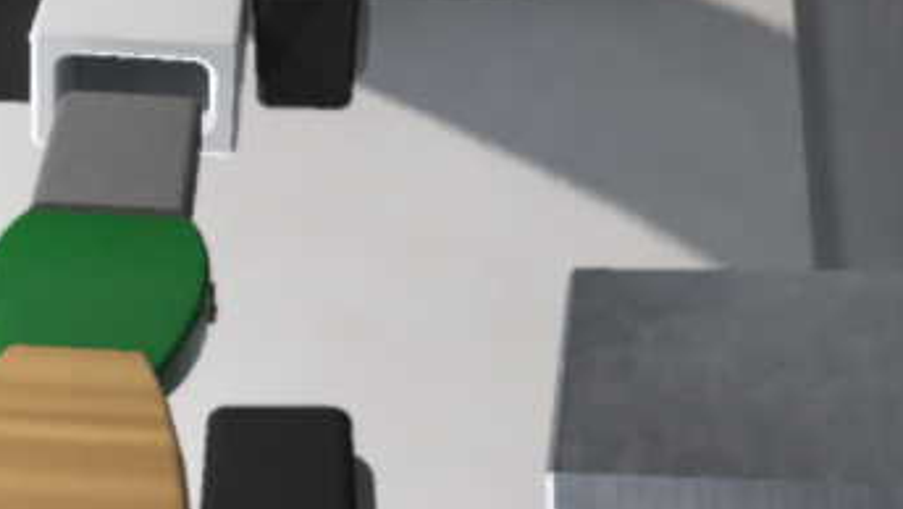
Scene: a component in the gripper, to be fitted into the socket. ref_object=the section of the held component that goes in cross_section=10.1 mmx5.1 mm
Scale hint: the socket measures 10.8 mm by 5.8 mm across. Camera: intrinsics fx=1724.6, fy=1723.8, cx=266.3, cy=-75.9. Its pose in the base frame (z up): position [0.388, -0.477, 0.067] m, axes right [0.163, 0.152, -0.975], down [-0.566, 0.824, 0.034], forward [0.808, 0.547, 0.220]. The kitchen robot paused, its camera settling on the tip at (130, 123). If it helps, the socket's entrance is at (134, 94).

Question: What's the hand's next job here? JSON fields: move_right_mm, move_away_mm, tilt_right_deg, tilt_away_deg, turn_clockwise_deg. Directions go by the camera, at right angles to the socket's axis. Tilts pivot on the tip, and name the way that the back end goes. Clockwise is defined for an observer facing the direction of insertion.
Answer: {"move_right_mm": -0.1, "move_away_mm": 0.0, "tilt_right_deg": 0, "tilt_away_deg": 0, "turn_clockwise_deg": 0}

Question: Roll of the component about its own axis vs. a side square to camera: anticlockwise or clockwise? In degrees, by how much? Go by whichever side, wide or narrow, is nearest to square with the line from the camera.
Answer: anticlockwise, 9°

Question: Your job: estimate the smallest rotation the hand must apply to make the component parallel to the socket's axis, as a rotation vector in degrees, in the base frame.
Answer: [0, 0, 0]

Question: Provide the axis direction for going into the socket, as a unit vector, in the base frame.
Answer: [0.98, 0.14, 0.14]

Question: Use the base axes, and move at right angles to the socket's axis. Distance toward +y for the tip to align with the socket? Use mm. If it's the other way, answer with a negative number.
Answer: 0

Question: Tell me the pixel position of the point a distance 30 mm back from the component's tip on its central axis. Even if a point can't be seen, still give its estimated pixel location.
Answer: (72, 424)

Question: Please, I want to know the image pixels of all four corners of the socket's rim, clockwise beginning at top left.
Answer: (59, 55), (210, 64), (208, 133), (60, 124)

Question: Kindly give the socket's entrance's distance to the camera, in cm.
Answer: 12.5 cm

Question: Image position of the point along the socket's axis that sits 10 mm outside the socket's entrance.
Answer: (117, 173)

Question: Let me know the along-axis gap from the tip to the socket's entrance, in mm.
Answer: 4 mm

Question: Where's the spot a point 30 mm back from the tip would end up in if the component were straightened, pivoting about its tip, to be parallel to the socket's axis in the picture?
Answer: (68, 422)

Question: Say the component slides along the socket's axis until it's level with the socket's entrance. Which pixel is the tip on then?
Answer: (136, 95)
